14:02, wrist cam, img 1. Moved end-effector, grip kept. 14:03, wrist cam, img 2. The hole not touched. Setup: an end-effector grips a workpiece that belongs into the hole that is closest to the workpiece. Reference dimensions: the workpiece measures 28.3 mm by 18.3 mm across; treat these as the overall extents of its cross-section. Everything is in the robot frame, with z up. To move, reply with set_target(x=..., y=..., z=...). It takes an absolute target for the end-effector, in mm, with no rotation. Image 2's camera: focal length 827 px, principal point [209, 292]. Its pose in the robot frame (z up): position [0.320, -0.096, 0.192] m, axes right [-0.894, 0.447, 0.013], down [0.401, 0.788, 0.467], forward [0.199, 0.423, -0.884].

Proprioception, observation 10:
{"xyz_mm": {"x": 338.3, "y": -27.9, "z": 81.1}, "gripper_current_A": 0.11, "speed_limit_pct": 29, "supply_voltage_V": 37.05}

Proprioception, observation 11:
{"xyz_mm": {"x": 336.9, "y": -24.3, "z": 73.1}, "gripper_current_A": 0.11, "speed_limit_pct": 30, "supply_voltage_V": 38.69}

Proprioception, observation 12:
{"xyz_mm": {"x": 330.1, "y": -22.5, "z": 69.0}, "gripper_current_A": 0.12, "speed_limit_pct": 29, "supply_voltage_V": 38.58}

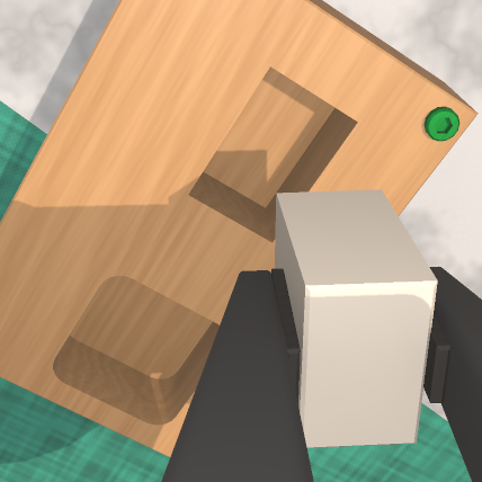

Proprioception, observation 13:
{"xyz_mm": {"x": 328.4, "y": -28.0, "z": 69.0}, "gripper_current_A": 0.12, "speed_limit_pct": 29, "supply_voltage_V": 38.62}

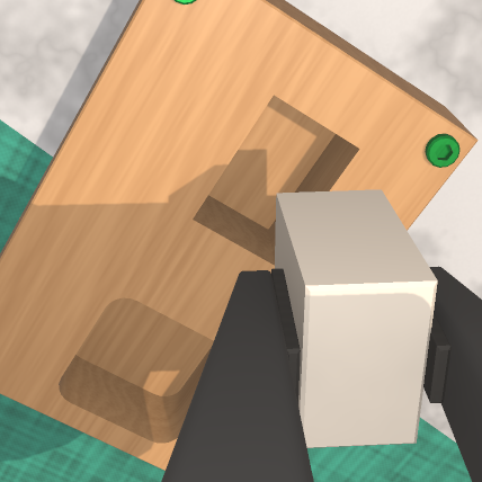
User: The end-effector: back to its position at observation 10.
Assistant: set_target(x=338.3, y=-27.9, z=81.1)

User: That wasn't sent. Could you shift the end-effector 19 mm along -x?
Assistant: set_target(x=309.4, y=-28.0, z=69.0)

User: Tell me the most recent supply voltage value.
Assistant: 38.62 V

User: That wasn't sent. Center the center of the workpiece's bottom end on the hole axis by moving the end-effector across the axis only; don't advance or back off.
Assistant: set_target(x=332.7, y=-34.5, z=69.0)
